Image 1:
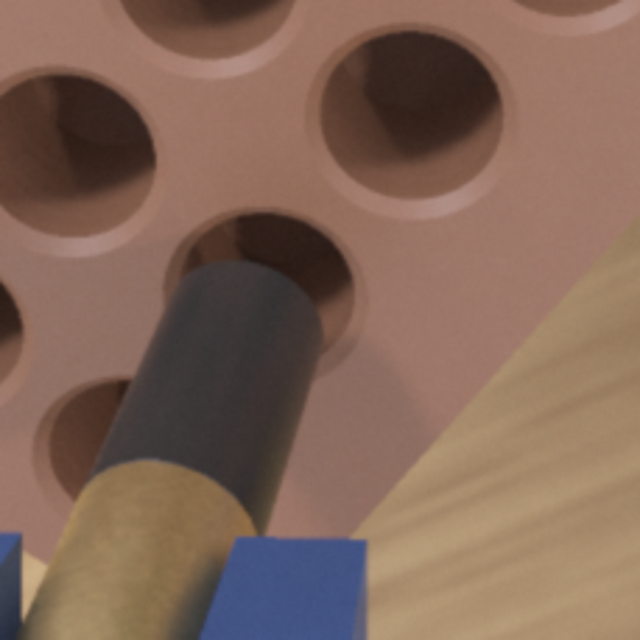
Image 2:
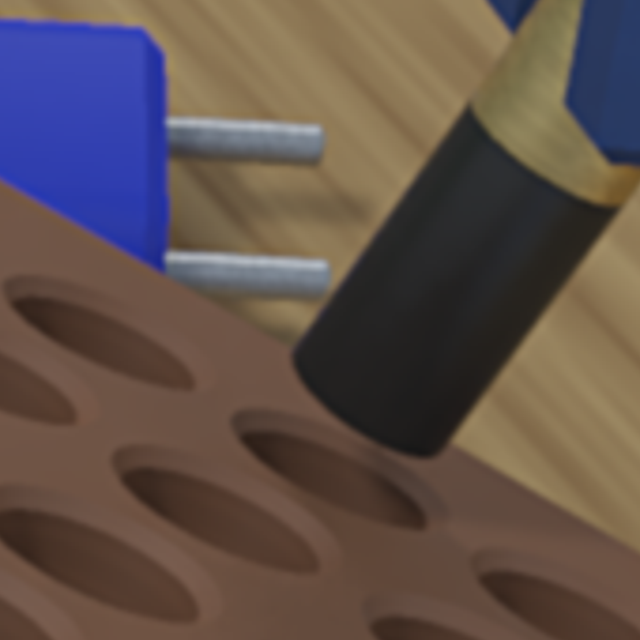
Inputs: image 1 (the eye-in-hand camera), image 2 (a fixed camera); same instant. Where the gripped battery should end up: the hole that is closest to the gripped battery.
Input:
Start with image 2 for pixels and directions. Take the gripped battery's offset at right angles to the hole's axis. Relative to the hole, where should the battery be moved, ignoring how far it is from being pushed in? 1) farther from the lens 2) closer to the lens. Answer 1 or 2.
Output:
1
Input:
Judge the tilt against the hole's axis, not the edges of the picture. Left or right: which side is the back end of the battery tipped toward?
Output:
Right
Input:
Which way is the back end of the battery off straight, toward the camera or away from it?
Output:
Toward the camera, by 4.0°.
